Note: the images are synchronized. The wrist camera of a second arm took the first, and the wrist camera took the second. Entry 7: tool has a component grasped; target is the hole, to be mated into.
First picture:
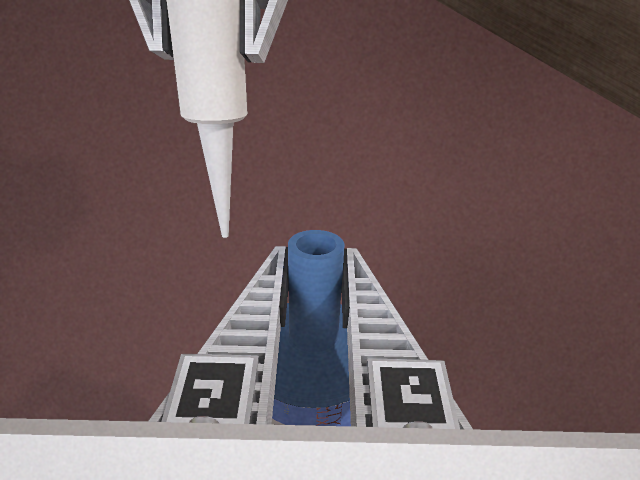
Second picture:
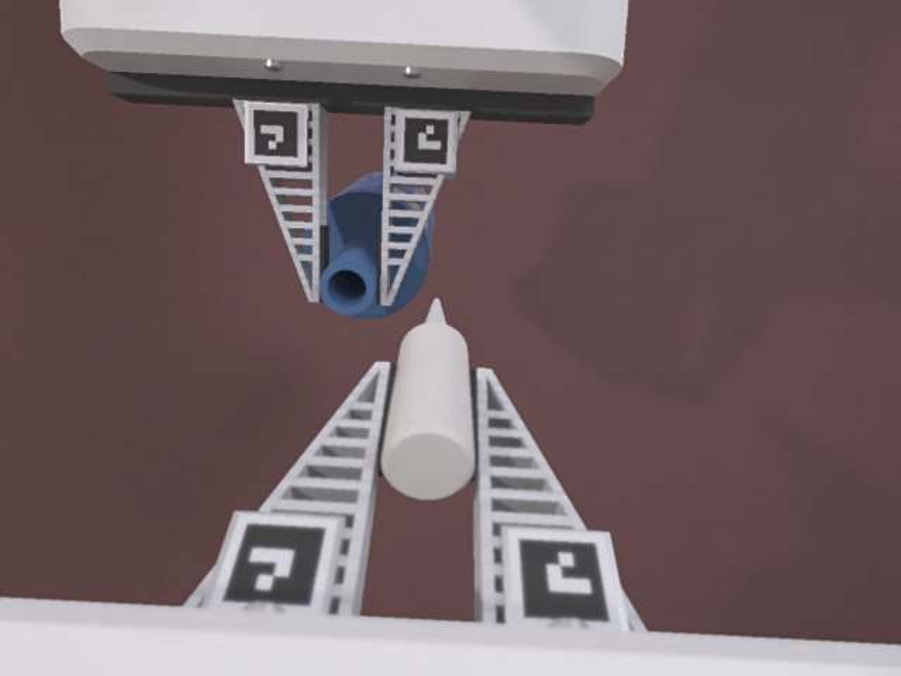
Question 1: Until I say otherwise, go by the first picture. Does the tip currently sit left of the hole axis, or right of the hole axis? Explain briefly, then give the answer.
Tip at (225, 236), hole at (316, 243)
Gap along the axis ≈ 0.2 mm
Pushed straight in, it lands at (225, 236)
Its miss has a component of 90.4 px left
Scale that way ≈ 3.65 px/mm
Offset = 90.4 / 3.65 = 24.8 mm
So: Left
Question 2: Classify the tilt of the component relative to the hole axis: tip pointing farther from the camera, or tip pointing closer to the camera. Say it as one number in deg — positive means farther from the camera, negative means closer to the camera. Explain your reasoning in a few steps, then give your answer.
If it were straight, the component would be seen about 60° from end-on
It's seen about 64° from end-on
Its rear end leans 64 - 60 = 4° farther from the camera, so its tip points closer to the camera
So: -4
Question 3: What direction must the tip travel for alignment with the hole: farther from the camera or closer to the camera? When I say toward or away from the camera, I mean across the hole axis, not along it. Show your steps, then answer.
The first picture: tip at (225, 236), hole at (316, 243)
The second picture: tip at (436, 301), hole at (346, 288)
Let g be the gap along the axis, d the offset away from the first picture's camera, and s the offset to the right in the first picture
s ≈ -24.8 mm
In the first picture it looks 1.5 mm out along the axis: 0.85 g + 0.52 d + 0.07 s = 1.5
In the second picture it looks 23.3 mm across the axis (right is positive): 0.6 d - 0.8 s = 23.3
Solving: g = 0.3 mm, d = 5.8 mm
So: Closer
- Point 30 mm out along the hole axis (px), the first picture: (319, 136)
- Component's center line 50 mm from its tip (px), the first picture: (207, 36)
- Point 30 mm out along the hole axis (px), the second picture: (325, 324)
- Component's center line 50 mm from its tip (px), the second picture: (431, 390)
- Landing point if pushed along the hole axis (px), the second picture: (436, 301)
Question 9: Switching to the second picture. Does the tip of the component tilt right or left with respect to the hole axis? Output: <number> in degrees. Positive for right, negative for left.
-1
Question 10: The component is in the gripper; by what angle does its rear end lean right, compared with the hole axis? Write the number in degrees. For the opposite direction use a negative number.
1
